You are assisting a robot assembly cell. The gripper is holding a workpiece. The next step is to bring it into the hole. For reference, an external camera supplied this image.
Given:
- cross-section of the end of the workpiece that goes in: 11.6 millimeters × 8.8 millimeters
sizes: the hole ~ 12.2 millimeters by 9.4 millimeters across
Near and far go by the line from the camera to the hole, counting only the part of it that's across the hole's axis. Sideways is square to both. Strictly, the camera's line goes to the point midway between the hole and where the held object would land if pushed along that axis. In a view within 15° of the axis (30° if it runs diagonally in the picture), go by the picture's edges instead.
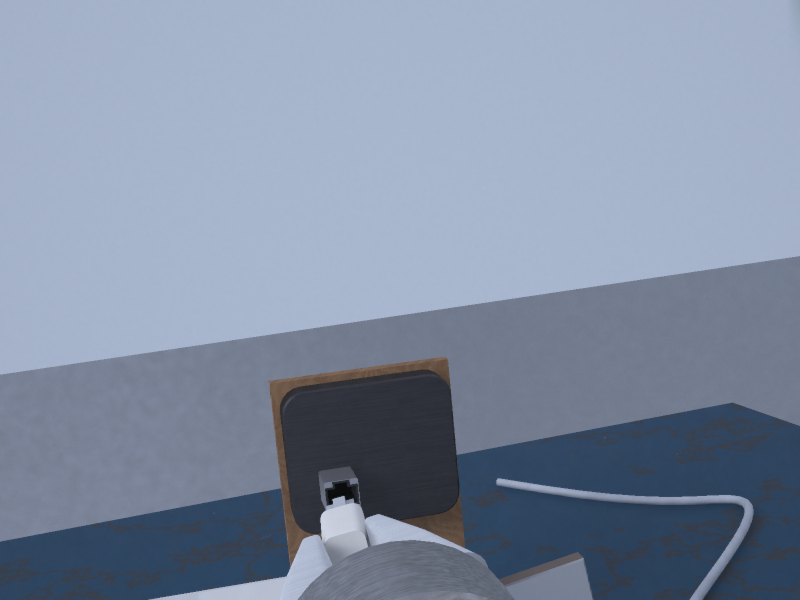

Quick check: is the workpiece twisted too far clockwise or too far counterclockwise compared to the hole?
counterclockwise
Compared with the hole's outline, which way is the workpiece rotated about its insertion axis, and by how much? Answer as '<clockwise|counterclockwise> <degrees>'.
counterclockwise 9
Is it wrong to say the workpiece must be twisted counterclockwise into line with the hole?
Yes
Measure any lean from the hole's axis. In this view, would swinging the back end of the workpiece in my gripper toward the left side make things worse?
Yes
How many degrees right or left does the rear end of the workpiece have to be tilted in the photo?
6° right.
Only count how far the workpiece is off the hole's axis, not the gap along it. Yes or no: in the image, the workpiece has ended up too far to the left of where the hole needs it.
Yes
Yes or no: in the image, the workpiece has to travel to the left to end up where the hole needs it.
No
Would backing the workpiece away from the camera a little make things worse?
Yes
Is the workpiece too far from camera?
Yes
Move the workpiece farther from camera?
No
